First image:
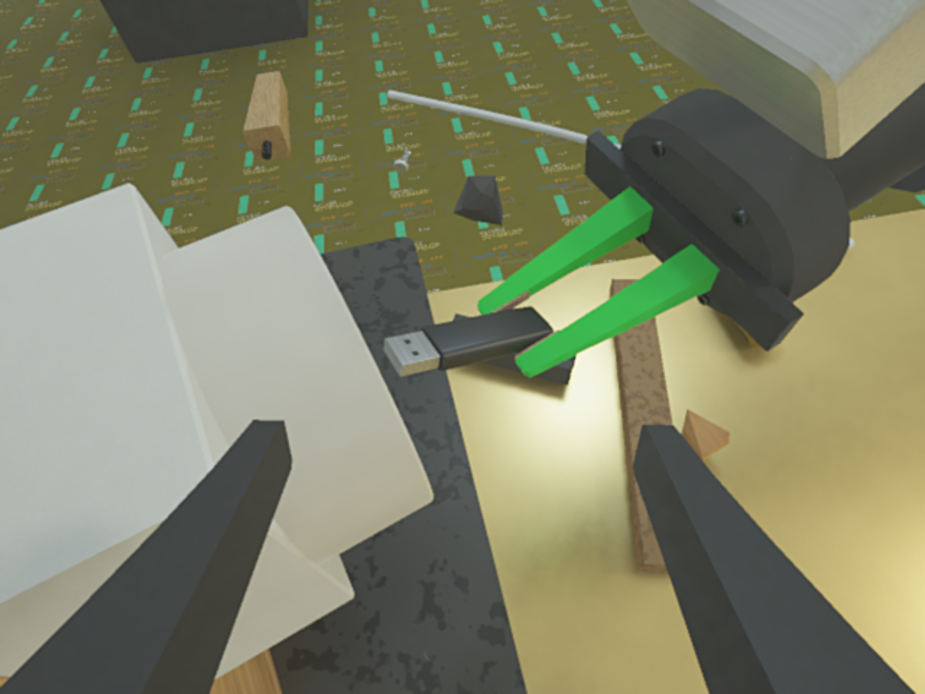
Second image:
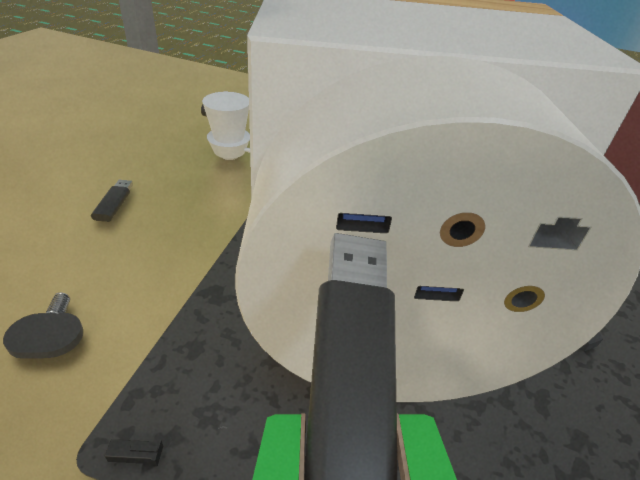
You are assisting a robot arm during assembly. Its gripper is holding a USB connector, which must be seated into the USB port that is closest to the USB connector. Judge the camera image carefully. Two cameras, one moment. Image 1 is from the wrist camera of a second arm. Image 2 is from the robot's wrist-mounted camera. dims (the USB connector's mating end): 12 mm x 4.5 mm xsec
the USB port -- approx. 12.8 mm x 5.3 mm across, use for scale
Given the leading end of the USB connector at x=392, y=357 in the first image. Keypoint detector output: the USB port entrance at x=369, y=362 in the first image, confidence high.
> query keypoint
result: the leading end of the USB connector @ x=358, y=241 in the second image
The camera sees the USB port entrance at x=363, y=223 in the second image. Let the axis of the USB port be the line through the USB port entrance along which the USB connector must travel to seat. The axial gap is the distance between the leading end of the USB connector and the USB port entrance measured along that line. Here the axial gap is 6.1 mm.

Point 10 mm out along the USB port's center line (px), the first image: x=402, y=346
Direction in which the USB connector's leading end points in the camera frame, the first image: [-0.86, 0.19, -0.47]
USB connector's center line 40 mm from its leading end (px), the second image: x=352, y=433
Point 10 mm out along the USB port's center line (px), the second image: x=366, y=251
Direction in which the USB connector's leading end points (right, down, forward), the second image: [0.07, -0.86, 0.50]
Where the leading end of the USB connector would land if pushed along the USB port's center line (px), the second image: x=356, y=224
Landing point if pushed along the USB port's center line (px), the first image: x=372, y=367

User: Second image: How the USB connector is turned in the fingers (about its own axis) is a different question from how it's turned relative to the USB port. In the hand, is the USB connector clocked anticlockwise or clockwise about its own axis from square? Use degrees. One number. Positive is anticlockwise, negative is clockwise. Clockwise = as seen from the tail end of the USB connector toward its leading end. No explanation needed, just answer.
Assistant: -11

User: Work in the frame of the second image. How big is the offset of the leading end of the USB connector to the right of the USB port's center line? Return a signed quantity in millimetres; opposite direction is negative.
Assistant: -1.6

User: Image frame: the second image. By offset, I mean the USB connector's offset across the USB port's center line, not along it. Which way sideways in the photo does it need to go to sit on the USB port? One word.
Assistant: right

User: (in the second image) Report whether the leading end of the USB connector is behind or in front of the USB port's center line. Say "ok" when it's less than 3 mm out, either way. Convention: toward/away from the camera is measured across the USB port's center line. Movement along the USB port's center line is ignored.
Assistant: ok

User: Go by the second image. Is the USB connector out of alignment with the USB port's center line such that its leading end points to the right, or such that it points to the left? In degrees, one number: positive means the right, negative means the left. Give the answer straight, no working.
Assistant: 6

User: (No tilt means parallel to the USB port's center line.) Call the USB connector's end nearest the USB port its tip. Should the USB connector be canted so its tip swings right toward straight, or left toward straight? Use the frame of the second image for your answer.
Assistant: Left

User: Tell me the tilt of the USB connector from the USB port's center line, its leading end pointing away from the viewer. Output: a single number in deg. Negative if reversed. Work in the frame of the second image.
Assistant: -19

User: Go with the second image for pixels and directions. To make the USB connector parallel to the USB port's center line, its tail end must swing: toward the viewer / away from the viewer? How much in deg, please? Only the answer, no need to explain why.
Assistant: Toward, 19 deg

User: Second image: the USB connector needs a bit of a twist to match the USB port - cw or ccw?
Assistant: ccw

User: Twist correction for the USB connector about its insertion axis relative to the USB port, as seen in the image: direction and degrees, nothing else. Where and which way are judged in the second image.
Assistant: counterclockwise 7°

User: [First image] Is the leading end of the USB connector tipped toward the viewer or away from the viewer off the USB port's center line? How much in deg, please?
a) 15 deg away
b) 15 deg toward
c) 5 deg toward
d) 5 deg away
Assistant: b

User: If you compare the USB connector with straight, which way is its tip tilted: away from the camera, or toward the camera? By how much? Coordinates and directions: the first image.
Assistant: Toward the camera, 15 degrees

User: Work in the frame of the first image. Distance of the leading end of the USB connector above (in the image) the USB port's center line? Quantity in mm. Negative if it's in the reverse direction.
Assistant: -1.5

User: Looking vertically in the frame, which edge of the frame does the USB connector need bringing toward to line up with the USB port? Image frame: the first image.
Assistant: The top edge

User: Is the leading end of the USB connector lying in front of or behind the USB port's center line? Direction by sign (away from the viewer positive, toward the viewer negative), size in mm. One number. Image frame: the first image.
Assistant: -0.5
